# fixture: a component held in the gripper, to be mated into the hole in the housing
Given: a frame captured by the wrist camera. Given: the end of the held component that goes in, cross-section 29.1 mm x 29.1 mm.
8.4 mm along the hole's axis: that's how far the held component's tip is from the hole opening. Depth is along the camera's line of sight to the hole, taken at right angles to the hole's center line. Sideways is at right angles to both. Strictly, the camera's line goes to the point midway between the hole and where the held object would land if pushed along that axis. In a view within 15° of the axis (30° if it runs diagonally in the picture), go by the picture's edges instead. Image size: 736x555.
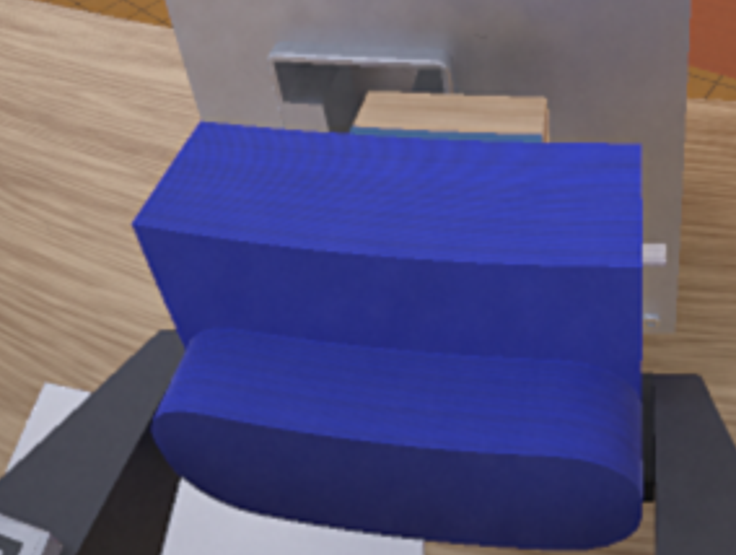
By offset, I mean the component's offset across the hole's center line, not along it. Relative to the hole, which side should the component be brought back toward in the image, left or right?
Left

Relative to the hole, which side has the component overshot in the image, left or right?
Right

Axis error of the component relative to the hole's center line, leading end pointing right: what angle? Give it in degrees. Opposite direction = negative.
1.2

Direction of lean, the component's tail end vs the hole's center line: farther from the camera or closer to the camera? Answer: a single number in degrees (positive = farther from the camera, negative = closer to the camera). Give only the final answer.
-3.5

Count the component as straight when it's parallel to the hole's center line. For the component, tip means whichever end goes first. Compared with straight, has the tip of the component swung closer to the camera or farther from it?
farther

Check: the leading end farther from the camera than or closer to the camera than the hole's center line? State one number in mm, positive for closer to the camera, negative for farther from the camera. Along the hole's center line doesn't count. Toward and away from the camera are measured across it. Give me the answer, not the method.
9

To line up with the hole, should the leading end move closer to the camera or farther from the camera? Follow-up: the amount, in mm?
9 mm farther
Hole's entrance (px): [368, 133]
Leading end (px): [465, 161]
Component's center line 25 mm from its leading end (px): [440, 265]
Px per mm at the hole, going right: 5.5
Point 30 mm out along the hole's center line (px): [324, 254]
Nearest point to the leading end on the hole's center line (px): [357, 164]
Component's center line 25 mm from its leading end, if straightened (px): [441, 272]
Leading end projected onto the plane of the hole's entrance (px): [473, 130]
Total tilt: 3.7 degrees
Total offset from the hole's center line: 20 mm
